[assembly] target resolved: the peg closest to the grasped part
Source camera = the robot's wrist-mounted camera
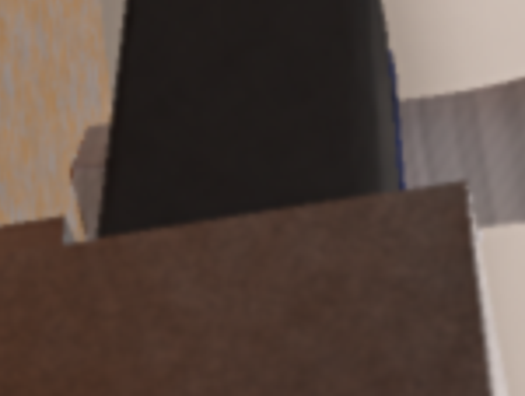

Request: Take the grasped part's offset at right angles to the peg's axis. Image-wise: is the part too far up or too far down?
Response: Too far up
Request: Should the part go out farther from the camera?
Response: No
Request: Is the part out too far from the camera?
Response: Yes
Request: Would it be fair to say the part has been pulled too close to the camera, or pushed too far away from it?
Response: pushed
